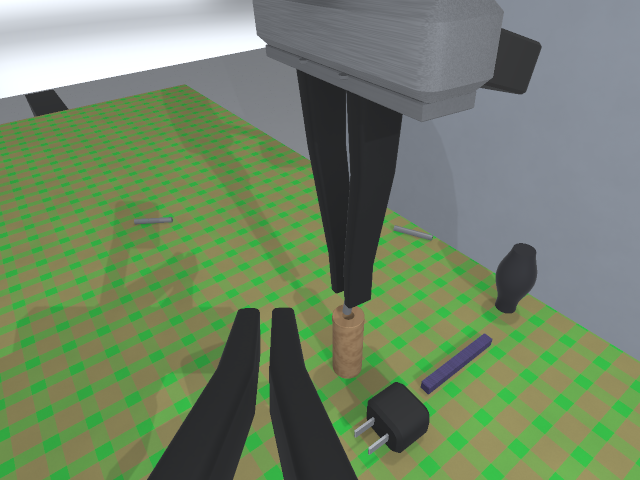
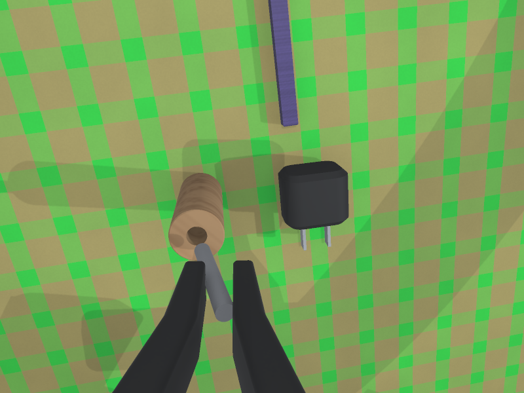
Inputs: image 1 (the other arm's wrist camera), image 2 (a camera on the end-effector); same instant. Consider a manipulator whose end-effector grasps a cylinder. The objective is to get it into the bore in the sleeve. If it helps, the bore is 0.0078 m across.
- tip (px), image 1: (346, 311)
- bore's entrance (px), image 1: (348, 315)
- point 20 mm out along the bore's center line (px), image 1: (348, 293)
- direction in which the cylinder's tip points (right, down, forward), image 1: [-0.06, 0.69, 0.73]
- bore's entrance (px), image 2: (196, 236)
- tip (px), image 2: (202, 250)
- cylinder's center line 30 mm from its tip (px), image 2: (218, 294)
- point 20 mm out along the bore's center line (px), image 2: (194, 260)
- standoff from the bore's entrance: 7.1 mm
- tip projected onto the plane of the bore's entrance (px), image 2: (202, 242)
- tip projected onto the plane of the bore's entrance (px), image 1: (346, 318)
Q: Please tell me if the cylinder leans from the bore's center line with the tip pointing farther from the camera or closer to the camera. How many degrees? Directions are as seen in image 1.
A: farther, 9°
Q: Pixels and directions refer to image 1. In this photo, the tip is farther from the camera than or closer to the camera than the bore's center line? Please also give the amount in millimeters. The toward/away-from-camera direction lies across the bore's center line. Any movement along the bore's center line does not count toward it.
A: closer, 3.2 mm
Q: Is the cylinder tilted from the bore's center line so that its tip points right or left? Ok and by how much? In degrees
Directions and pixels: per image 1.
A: Unclear from this view: somewhere between 30° left and 2° left. A closer look or another angle would help.
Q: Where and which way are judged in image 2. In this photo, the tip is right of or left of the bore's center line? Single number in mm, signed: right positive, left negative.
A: +2.4
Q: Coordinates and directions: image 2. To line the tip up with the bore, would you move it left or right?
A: left
